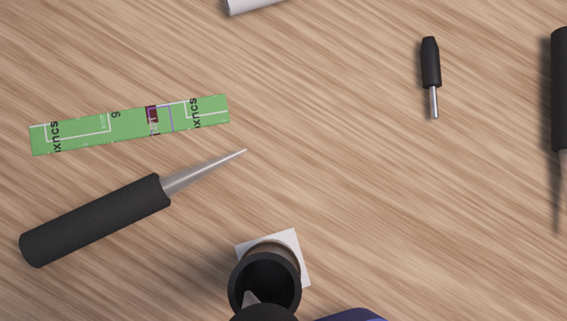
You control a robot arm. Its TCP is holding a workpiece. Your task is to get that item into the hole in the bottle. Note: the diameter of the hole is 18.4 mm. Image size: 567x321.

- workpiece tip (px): (248, 294)
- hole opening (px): (264, 289)
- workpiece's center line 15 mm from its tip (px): (251, 307)
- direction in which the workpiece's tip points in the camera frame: [-0.15, 0.04, 0.99]
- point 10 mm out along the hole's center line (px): (263, 294)
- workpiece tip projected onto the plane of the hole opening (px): (248, 293)

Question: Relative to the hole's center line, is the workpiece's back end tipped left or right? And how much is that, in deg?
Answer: 8° right

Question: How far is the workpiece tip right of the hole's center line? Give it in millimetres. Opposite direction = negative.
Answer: -4.8

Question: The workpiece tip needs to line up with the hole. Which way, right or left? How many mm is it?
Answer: 4.8 mm right

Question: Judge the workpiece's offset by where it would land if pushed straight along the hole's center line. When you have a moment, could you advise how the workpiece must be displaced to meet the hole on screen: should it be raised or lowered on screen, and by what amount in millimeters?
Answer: Raised, 1.0 mm

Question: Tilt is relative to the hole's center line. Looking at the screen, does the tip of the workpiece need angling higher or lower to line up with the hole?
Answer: Lower

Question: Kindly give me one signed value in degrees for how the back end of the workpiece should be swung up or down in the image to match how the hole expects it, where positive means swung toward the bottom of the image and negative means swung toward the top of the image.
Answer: -6°
